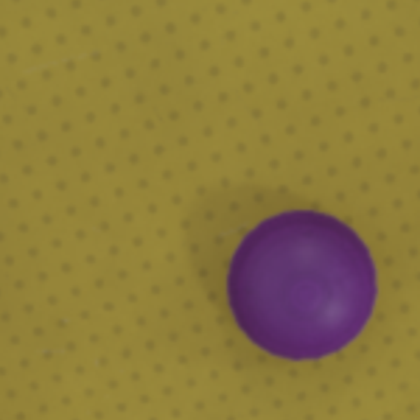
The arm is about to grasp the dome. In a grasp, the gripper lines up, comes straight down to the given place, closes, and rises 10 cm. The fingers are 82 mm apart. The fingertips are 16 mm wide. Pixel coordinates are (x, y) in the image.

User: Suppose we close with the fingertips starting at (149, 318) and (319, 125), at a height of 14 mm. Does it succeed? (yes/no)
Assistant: no
